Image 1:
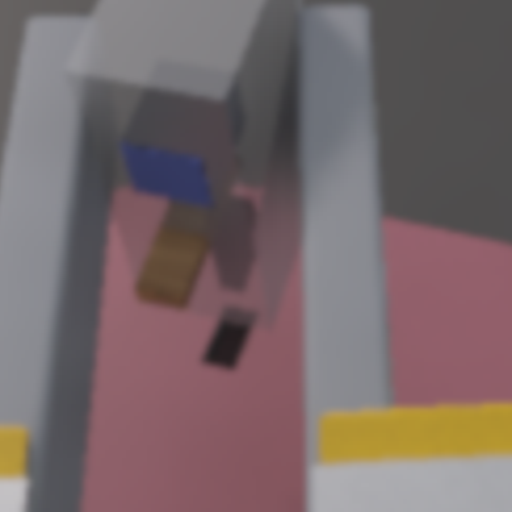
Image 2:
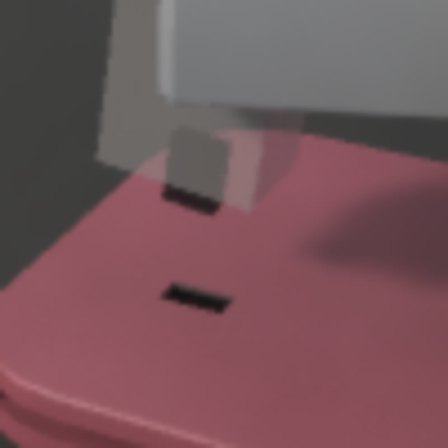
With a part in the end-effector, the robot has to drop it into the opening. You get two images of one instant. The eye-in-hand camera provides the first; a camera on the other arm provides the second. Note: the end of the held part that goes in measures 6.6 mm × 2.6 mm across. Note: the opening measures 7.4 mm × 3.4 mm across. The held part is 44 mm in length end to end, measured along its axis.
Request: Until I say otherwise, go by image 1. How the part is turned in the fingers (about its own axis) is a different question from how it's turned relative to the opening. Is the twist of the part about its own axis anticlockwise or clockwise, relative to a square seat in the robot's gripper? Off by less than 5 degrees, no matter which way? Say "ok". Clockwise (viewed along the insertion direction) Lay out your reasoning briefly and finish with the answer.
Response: Across its tip, its midline runs from [230, 264] to [253, 268]
Square in the fingers, that would run from [229, 267] to [253, 265]
So it's rolled about 18° clockwise
So: clockwise
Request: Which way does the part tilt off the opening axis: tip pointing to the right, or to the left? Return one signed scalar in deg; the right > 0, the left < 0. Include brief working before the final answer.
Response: Tip at [241, 266]
30 mm back along its center line: [204, 96]
If it were straight, that would be at [219, 68]
The difference has a component of 18.5 px to the left
At about 10.95 px/mm, that's 18.5 / 10.95 = 1.7 mm
Its back end leans asin(1.7 / 30) = 3° that way, so its tip points to the right
So: +3
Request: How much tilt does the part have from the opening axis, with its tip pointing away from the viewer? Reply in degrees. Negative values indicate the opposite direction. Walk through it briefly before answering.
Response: If it were straight, the part would be seen about 38° from end-on
It's seen about 32° from end-on
Its back end leans 38 - 32 = 6° toward the viewer, so its tip points away from the viewer
So: +6
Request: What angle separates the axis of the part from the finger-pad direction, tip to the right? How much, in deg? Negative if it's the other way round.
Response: +3
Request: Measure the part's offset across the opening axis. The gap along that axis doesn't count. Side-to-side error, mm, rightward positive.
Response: 2.2 mm
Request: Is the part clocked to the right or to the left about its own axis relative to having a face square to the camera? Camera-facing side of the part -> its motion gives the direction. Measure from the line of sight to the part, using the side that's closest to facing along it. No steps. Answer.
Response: left
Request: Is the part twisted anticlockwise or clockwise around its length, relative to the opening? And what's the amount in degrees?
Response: anticlockwise, 1 degree
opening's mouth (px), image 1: [229, 337]
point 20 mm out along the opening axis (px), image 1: [215, 223]
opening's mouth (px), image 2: [196, 297]
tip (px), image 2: [191, 203]
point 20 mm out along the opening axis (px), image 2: [200, 144]
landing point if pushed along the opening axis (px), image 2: [189, 288]
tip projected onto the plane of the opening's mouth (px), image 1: [248, 328]
